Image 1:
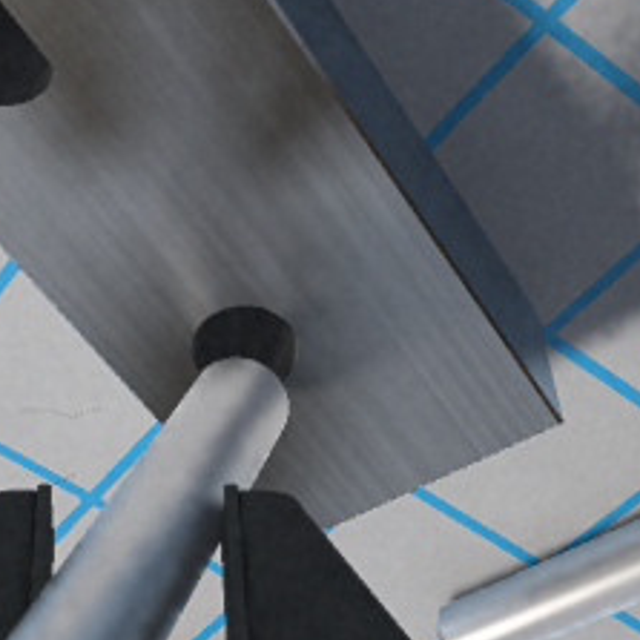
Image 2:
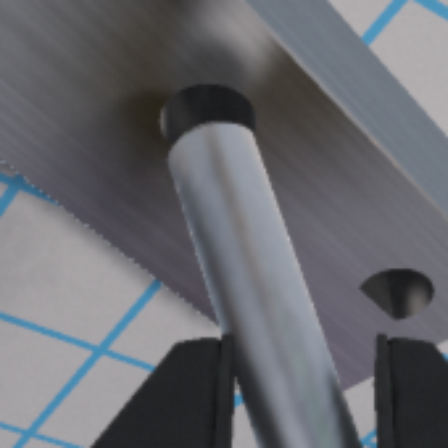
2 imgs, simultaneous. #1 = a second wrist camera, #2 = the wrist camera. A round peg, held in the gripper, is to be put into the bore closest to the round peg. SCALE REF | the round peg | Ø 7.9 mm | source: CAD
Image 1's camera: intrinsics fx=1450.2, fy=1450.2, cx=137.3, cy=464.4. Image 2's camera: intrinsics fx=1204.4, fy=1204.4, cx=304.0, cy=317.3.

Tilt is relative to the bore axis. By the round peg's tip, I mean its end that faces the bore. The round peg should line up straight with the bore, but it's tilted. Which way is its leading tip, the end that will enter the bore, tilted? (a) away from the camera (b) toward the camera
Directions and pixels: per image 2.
b
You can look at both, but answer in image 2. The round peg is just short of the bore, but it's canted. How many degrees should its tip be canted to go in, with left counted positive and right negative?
-14°
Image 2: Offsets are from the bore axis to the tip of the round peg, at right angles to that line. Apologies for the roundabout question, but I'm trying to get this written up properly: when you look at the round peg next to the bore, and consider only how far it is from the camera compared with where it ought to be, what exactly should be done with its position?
Move it farther from the camera
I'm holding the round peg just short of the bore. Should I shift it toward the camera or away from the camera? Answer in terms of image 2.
I should shift it away from the camera.
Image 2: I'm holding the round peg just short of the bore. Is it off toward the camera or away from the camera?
It's off toward the camera.
